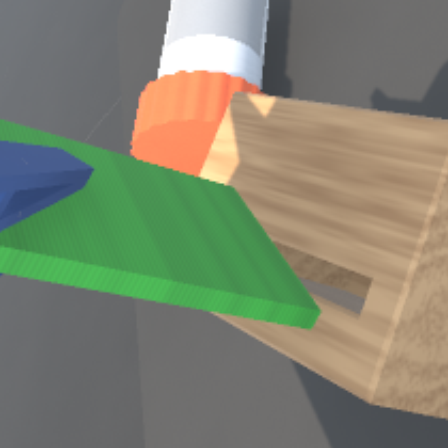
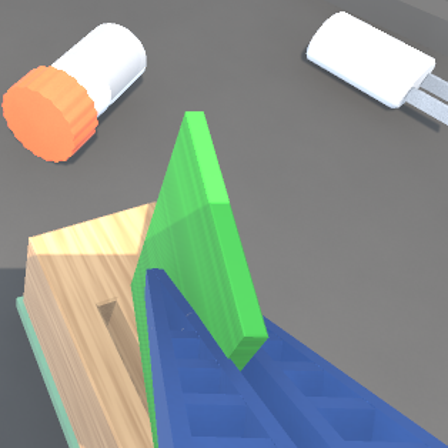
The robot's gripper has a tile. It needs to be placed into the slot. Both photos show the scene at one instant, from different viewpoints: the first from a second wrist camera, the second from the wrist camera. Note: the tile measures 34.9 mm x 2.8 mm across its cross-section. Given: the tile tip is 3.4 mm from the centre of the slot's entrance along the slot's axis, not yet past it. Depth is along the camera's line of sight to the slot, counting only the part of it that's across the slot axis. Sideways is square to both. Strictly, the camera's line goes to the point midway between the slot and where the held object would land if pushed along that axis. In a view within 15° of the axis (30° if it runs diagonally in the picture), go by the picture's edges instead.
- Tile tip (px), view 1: [269, 251]
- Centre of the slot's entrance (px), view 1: [292, 266]
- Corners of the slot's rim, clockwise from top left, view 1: [241, 228], [370, 278], [357, 314], [230, 257]
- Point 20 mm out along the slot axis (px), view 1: [170, 229]
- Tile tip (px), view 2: [148, 363]
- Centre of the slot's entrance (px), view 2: [145, 380]
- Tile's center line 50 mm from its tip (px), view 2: [203, 246]
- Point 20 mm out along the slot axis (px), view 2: [166, 341]
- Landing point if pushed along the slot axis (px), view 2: [145, 369]
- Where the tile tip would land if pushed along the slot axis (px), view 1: [288, 257]
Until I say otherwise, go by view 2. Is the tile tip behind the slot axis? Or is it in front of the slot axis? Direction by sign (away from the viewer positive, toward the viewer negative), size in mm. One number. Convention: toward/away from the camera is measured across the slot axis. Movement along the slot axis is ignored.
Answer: 2
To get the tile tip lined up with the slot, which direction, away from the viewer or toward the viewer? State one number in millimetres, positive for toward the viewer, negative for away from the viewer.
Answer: 2
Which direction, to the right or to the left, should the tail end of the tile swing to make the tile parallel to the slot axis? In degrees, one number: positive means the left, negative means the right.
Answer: -1
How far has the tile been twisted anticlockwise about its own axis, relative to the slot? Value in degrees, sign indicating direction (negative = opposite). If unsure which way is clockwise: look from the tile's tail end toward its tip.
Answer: -19
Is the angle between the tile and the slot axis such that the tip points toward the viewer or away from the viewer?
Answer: Away
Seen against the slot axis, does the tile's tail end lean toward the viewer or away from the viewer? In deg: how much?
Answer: Toward, 3°
